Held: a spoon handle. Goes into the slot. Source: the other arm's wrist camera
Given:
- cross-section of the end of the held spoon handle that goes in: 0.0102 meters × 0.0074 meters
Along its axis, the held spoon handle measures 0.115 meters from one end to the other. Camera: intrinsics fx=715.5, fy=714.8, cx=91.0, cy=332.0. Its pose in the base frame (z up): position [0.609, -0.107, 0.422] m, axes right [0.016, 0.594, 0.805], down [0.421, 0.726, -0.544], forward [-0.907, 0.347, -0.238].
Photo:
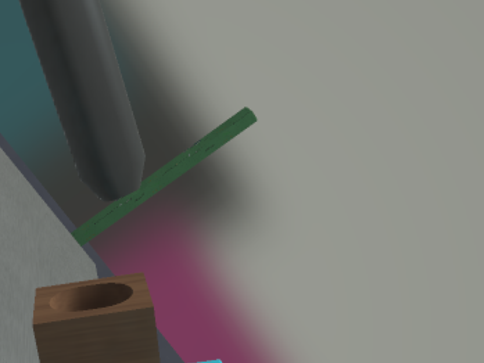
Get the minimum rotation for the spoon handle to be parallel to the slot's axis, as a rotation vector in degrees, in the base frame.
[-10, 0, -1]

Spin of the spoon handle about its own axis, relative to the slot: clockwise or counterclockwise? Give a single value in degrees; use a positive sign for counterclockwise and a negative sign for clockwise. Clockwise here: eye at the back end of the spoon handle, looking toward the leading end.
20

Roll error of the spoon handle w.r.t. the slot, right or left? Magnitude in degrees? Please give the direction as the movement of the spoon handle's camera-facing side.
right, 20°

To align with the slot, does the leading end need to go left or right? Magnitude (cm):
left, 0.63 cm

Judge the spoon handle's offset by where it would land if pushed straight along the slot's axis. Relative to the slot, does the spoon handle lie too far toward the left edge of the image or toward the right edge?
It lies too far toward the right edge.

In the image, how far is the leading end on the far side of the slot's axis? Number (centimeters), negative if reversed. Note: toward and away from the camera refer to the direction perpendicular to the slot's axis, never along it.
1.08

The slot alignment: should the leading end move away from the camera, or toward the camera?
toward

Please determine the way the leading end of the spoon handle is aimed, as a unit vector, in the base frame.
[-0.01, 0.95, -0.31]

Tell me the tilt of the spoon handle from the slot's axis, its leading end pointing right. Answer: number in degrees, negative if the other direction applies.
10

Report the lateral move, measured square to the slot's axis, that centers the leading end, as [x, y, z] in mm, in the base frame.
[10.8, -2.9, -5.5]
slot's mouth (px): (91, 296)
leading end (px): (120, 193)
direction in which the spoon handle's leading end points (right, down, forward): [0.31, 0.85, 0.41]
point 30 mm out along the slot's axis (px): (56, 73)
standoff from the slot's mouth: 1.13 cm
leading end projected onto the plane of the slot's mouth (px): (130, 264)
